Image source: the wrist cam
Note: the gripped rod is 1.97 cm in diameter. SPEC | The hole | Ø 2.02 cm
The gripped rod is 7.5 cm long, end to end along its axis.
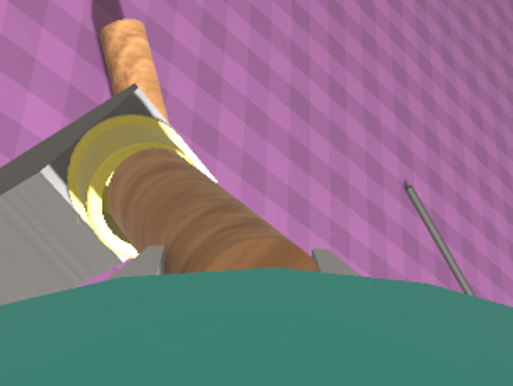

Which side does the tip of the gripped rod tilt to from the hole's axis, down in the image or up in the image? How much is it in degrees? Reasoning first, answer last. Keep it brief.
Tip at (154, 194)
50 mm back along its center line: (215, 258)
If it were straight, that would be at (203, 266)
The difference has a component of 7.0 px up in the image
At about 5.83 px/mm, that's 7.0 / 5.83 = 1.2 mm
Its back end leans asin(1.2 / 50) = 1° that way, so its tip points down in the image
Answer: down, 1°
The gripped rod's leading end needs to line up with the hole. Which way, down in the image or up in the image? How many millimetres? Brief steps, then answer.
Tip at (154, 194), hole at (147, 202)
Gap along the axis ≈ 8.9 mm
Pushed straight in, it lands at (147, 185)
Its miss has a component of 17.3 px up in the image
Scale that way ≈ 4.48 px/mm
Offset = 17.3 / 4.48 = 3.9 mm
Answer: down, 3.9 mm
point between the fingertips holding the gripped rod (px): (237, 274)
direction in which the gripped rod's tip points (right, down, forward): [-0.28, -0.25, 0.93]
